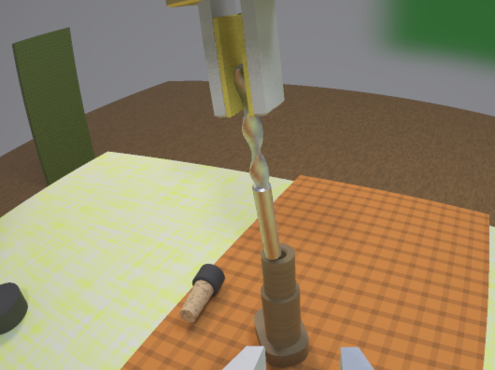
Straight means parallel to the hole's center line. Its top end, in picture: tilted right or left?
left
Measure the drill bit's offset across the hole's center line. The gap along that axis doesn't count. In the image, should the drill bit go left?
No
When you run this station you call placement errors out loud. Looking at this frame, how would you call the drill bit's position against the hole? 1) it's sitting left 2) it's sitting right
1
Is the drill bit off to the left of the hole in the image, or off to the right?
It's off to the left.
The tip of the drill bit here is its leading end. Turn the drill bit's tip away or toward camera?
toward
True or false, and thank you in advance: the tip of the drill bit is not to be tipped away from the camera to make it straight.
True
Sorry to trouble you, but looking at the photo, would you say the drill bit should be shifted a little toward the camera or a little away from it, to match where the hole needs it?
away
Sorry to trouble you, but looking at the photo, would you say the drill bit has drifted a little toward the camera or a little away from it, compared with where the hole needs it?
toward
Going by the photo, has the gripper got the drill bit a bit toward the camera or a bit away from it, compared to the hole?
A bit toward the camera, 4.0 mm.
